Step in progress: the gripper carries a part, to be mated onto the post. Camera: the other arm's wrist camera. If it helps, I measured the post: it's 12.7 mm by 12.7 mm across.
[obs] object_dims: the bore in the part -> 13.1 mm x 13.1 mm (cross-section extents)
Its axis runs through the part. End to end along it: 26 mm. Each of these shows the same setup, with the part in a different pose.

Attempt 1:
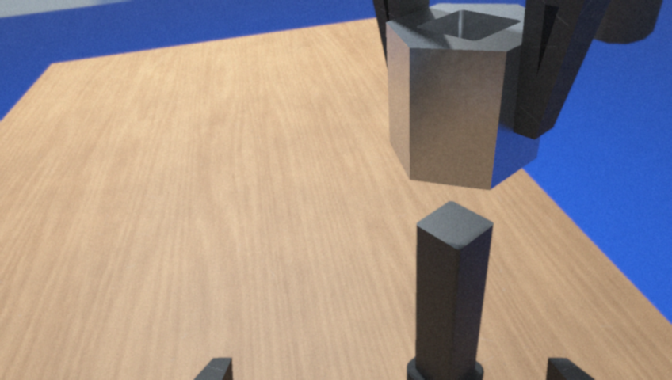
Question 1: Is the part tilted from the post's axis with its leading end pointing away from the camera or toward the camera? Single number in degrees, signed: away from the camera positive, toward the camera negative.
0
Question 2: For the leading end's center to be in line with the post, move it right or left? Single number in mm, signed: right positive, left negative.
0
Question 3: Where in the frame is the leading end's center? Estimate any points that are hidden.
[459, 151]
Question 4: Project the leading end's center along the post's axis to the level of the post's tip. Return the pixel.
[454, 223]

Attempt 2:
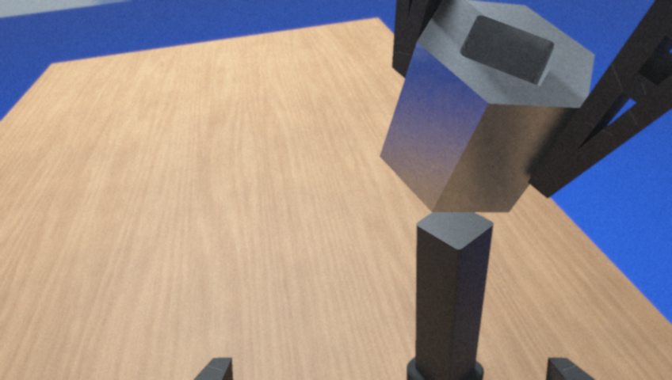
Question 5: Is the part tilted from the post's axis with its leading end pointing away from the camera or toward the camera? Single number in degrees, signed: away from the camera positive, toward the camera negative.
14
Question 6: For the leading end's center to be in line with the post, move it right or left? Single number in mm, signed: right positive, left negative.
1
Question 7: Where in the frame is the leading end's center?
[452, 159]
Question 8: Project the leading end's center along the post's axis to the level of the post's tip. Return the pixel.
[448, 239]

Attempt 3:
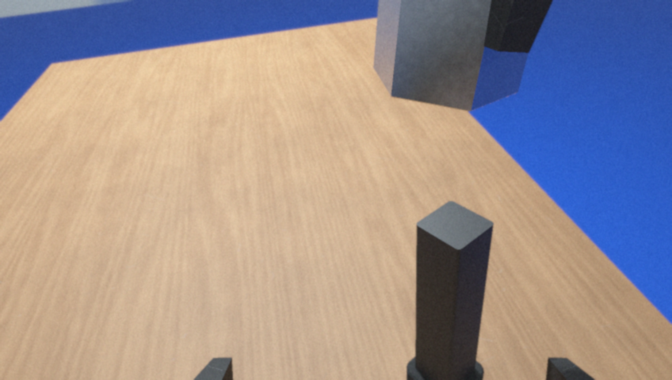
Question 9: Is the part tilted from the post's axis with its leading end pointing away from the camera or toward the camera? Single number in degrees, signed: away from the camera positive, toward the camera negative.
-2
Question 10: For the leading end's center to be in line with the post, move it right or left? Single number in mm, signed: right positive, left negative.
4
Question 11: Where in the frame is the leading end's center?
[442, 80]
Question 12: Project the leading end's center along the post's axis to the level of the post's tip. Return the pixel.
[437, 204]
